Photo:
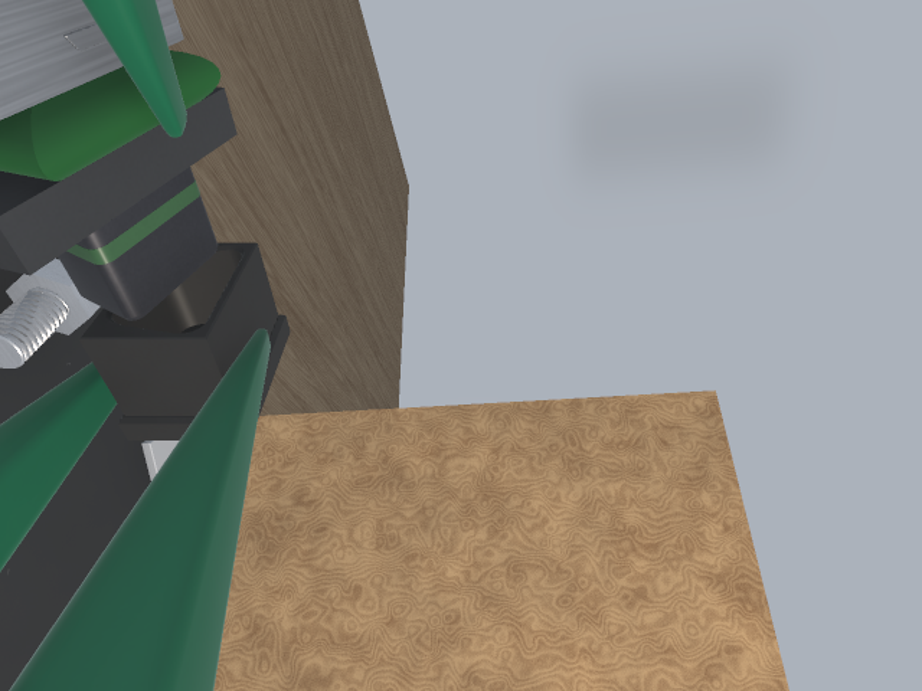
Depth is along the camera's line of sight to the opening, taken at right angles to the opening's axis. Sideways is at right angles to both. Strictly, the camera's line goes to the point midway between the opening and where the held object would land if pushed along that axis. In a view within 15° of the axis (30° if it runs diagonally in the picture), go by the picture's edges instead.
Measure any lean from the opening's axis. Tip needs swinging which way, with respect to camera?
Toward the camera.
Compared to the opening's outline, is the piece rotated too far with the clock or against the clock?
with
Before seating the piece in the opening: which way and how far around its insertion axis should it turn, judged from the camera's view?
counterclockwise 18°
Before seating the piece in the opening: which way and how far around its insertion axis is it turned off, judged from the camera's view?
clockwise 18°
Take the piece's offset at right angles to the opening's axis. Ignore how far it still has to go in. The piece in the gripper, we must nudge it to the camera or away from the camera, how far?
To the camera, 4.0 mm.
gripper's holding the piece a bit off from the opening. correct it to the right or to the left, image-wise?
to the right
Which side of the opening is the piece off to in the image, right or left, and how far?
Left, 4.6 mm
